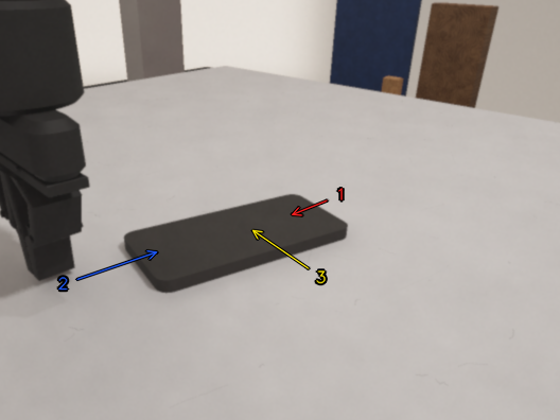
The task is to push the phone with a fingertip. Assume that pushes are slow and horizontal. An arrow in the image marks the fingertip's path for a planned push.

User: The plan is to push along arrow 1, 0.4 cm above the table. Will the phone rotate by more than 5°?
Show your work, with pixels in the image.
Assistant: The push goes from [326, 200] to [292, 214].
In the image, it goes mostly left.
The center of mass is at [239, 235].
The push's line passes through the center of mass.
Pushing left, through the center of mass, slides it with almost no turn.
Answer: No.
